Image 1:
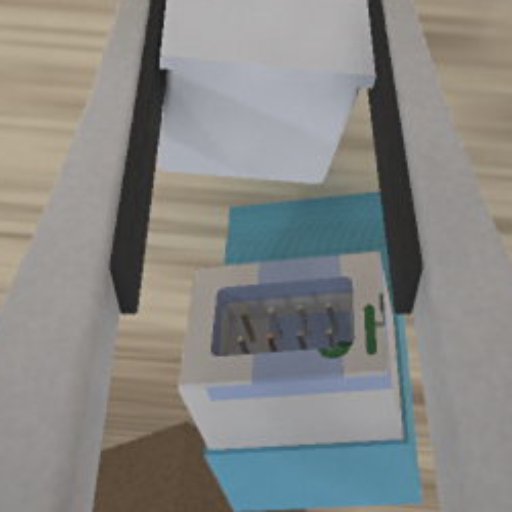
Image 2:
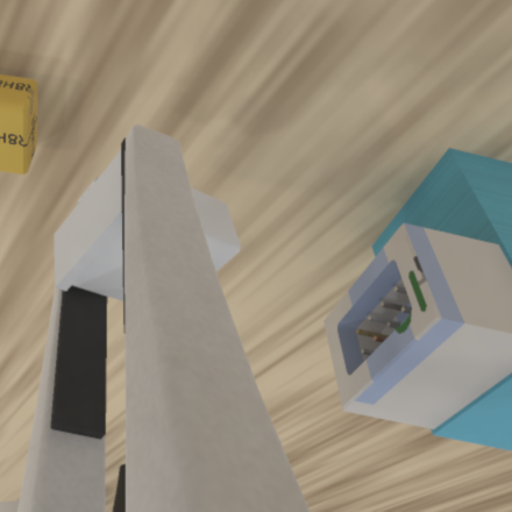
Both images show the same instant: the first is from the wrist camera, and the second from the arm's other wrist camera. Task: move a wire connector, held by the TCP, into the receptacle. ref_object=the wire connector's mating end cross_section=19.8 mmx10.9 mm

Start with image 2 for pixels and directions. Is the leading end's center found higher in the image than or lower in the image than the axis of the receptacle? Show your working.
Leading end at (195, 260), receptacle at (370, 319)
Gap along the axis ≈ 31.2 mm
Pushed straight in, it lands at (369, 298)
Its miss has a component of 20.2 px toward the top of the picture
Scale that way ≈ 5.82 px/mm
Offset = 20.2 / 5.82 = 3.5 mm
Answer: higher
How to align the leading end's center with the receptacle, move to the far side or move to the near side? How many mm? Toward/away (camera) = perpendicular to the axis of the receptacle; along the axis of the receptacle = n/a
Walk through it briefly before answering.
Image 2: leading end at (195, 260), receptacle at (370, 319)
Image 1: leading end at (242, 139), receptacle at (282, 315)
Let g be the gap along the axis, d the offset away from image 2's camera, and s the offset downward in image 2
s ≈ -3.5 mm
In image 2 it looks 27.8 mm out along the axis: 0.87 g + 0.5 d + 0.01 s = 27.8
In image 1 it looks 2.3 mm across the axis (right is positive): -0.48 d - 0.88 s = 2.3
Solving: g = 31.1 mm, d = 1.6 mm
Answer: near side, 1.6 mm
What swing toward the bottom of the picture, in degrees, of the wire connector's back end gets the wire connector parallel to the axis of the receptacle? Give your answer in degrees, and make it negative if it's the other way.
7
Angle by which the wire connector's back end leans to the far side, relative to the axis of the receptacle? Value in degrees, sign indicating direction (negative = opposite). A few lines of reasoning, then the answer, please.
If it were straight, the wire connector would be seen about 77° from end-on
It's seen about 55° from end-on
Its back end leans 77 - 55 = 22° to the near side, so its leading end points to the far side
Answer: -22
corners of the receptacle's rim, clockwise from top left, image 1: (217, 287), (352, 275), (355, 346), (209, 357)
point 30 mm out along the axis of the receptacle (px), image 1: (233, 170)
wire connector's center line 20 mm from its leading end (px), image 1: (268, 31)
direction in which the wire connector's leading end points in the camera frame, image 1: [-0.15, 0.65, 0.75]
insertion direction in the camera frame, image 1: [0.21, 0.77, 0.60]
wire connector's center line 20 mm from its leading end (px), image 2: (95, 222)
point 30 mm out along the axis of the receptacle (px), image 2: (201, 282)
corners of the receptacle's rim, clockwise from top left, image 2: (394, 257), (413, 311), (348, 377), (336, 325)
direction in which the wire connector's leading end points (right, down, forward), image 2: [0.84, 0.33, 0.44]
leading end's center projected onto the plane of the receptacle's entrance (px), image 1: (291, 292)
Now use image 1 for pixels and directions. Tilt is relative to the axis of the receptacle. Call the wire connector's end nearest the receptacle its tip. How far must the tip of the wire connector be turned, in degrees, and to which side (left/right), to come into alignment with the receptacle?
17 degrees, right
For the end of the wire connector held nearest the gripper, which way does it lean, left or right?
right
